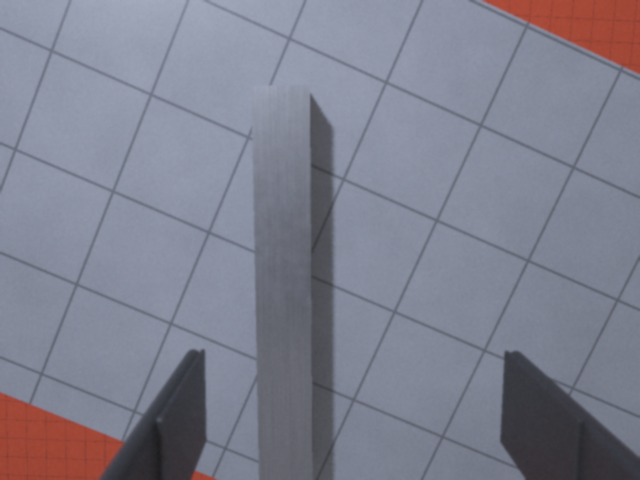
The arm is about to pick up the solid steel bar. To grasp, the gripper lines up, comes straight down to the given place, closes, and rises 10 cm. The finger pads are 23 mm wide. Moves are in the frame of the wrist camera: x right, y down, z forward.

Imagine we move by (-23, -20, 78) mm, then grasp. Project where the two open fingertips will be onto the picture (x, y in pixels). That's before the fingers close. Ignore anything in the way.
(187, 286) and (376, 287)

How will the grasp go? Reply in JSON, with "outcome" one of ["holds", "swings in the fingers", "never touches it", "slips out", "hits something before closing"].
{"outcome": "holds"}
